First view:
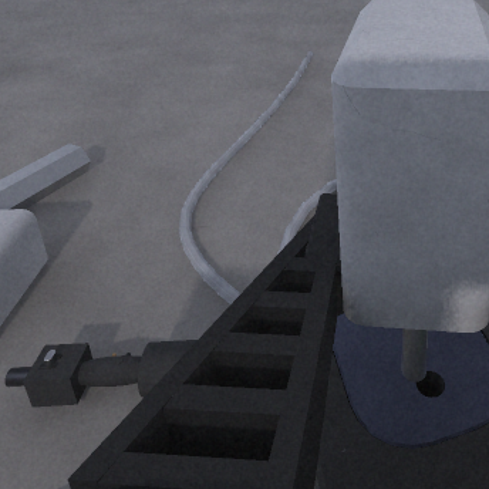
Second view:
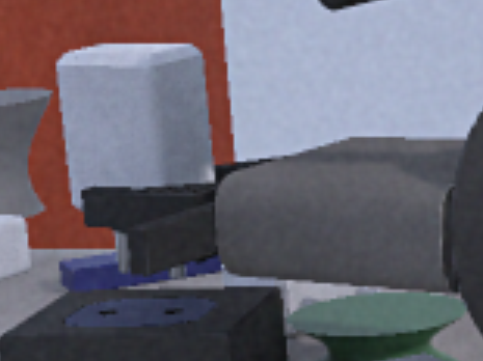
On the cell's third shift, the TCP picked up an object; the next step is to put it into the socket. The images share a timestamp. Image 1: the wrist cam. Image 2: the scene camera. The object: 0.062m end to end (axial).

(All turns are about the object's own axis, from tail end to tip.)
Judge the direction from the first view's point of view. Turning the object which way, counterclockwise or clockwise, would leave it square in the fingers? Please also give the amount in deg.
2° counterclockwise
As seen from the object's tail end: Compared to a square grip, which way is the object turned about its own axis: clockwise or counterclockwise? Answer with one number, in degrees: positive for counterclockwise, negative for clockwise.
-2
